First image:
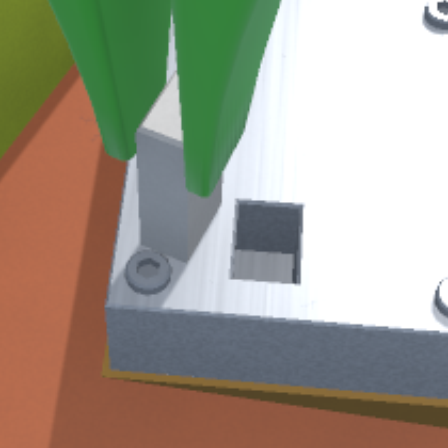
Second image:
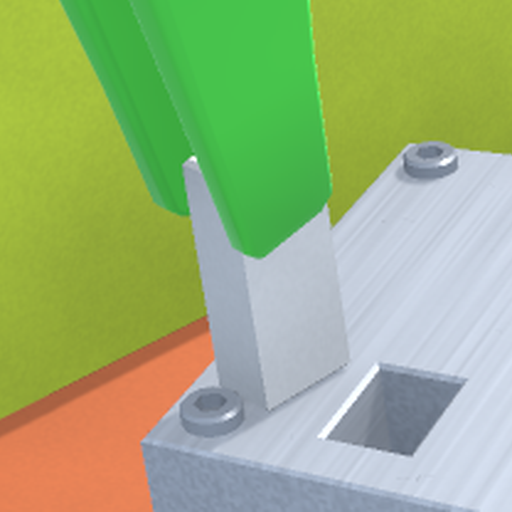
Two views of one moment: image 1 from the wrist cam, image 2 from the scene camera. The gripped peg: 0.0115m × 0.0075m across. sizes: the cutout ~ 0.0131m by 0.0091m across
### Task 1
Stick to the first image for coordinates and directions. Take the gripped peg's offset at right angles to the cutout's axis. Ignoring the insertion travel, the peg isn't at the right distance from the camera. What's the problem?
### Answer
It's too far from the camera.

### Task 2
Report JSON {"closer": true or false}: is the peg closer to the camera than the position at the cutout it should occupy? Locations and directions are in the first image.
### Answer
{"closer": false}

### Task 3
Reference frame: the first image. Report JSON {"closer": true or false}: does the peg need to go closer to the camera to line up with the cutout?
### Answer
{"closer": true}

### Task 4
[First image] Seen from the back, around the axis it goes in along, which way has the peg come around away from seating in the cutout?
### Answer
Clockwise

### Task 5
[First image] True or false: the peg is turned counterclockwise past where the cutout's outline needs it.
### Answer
False

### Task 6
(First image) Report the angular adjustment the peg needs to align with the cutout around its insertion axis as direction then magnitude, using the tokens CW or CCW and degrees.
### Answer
CCW 20.6

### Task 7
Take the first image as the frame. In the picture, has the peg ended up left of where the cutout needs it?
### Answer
Yes

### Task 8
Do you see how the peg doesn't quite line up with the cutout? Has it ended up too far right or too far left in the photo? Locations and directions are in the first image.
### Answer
It's ended up too far left.

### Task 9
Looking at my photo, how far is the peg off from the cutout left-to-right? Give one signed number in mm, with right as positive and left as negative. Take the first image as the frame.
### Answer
-12.5 mm
